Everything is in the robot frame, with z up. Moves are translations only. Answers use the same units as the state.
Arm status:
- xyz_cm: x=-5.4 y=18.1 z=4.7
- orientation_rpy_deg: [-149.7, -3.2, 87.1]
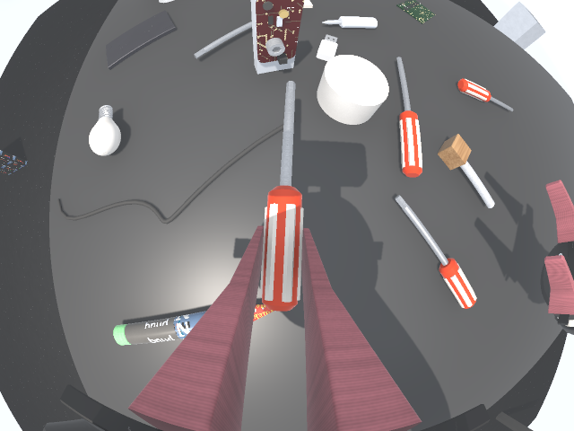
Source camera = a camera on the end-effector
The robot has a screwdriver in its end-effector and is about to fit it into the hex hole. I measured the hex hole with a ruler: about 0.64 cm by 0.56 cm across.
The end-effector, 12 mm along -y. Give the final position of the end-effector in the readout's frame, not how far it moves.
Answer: x=-5.4 y=16.9 z=4.7
